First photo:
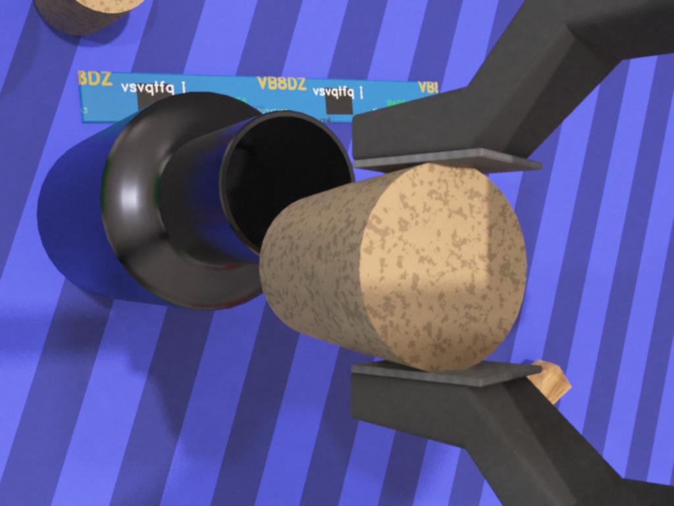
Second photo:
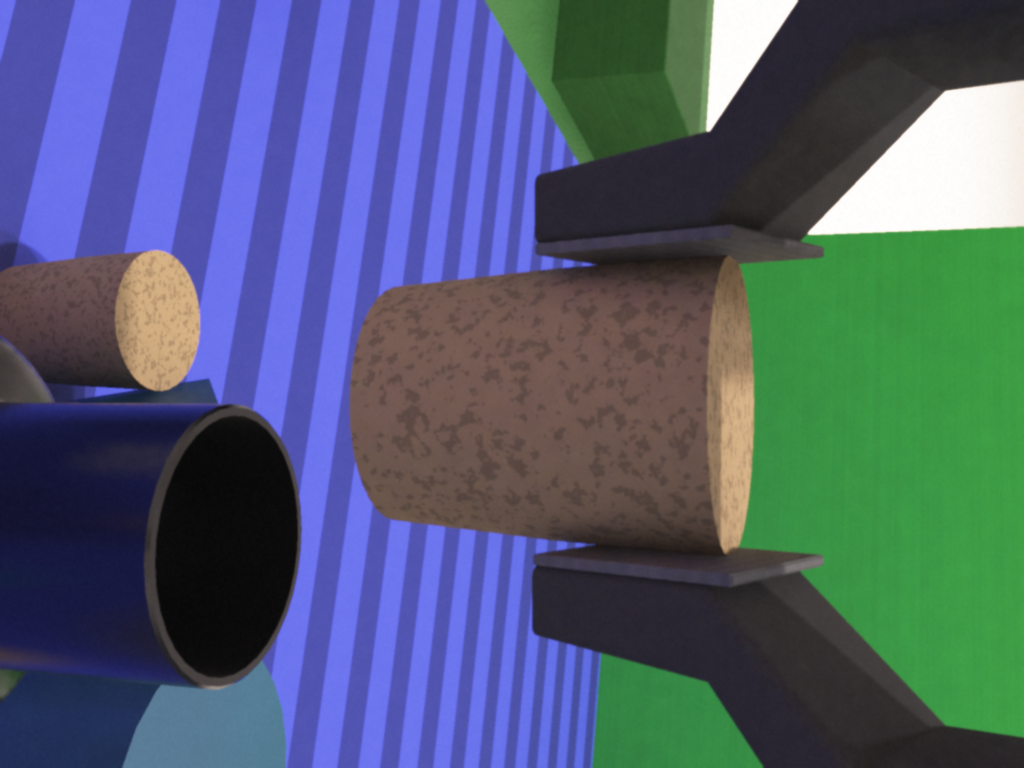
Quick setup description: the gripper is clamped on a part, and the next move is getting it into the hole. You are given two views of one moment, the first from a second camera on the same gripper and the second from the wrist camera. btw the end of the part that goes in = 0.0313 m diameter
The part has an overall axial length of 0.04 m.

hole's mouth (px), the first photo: (291, 187)
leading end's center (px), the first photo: (323, 265)
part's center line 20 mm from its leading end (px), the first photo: (378, 266)
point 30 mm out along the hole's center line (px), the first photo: (364, 174)
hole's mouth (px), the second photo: (233, 545)
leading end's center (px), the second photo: (402, 403)
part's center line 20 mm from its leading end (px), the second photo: (561, 404)
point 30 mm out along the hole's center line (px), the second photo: (460, 556)
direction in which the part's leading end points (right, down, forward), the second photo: [-0.95, 0.00, 0.32]
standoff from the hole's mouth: 21 mm
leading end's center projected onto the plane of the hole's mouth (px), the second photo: (251, 402)
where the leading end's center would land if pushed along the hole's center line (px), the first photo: (276, 265)
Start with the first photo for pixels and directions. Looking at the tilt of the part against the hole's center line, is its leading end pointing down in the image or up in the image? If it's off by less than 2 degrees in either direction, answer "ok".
ok
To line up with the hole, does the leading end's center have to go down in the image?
no
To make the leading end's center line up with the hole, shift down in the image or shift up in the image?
up
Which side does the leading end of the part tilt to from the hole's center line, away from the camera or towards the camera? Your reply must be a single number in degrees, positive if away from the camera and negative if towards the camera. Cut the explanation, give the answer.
0
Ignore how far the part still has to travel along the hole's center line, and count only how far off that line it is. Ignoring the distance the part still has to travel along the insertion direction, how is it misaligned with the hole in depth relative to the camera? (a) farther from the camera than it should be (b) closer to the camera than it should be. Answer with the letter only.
b
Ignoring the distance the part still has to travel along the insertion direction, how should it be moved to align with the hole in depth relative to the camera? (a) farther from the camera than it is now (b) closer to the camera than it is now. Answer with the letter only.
a
